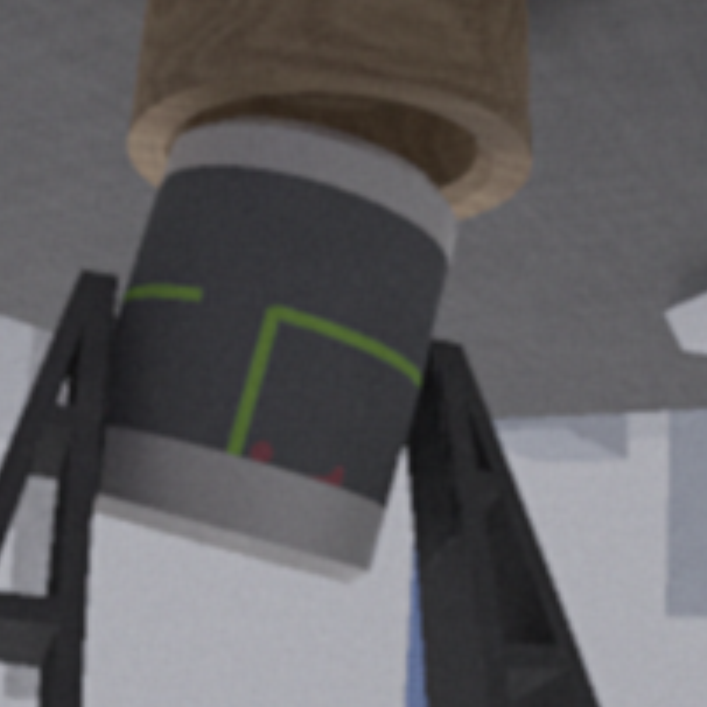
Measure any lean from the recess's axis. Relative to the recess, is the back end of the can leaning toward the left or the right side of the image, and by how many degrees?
Toward the left side, 12 degrees
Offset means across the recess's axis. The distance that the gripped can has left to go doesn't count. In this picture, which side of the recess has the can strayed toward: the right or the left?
It has strayed toward the left.
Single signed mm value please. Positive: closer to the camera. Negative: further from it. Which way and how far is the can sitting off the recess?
3
